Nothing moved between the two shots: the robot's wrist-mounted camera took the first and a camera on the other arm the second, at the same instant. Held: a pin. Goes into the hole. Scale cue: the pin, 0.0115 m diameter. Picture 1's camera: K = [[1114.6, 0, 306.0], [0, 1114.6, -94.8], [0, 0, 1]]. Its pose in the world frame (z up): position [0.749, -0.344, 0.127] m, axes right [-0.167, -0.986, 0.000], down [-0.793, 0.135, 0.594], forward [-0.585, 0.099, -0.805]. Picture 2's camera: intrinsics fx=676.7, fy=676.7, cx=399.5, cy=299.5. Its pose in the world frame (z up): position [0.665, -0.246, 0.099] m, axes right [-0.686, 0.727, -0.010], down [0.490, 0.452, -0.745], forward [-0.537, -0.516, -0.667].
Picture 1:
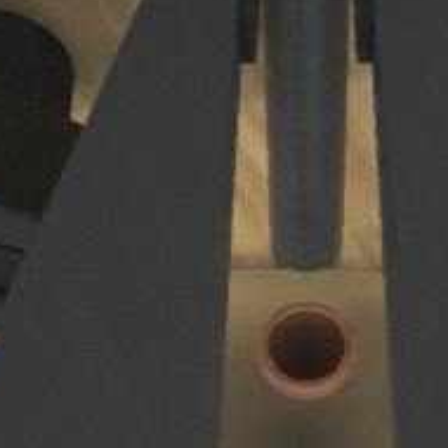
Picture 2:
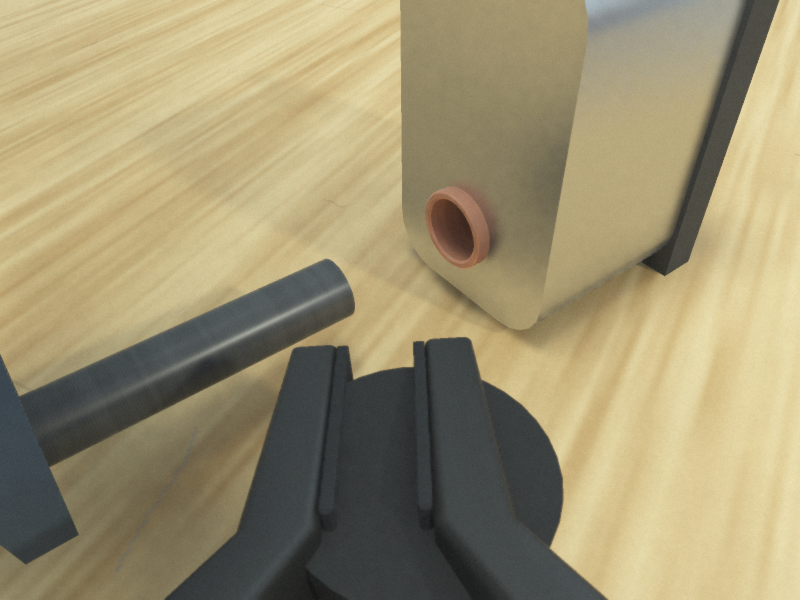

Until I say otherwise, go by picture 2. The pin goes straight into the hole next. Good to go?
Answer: Yes. It's lined up and straight, so push it straight in.
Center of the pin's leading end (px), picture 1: [306, 240]
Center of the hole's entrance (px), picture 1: [306, 343]
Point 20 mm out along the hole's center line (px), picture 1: [306, 271]
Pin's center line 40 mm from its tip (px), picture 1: [306, 56]
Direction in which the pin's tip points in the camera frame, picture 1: [0.00, 0.80, 0.59]
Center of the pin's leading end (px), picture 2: [337, 287]
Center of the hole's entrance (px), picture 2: [450, 231]
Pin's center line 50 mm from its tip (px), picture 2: [60, 419]
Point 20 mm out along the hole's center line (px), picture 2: [368, 269]
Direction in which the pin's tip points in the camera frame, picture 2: [0.80, -0.41, 0.44]
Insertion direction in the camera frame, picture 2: [0.80, -0.41, 0.44]
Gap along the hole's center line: 27 mm
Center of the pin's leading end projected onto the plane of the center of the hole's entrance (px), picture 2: [450, 233]
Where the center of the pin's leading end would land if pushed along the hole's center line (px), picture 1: [306, 339]
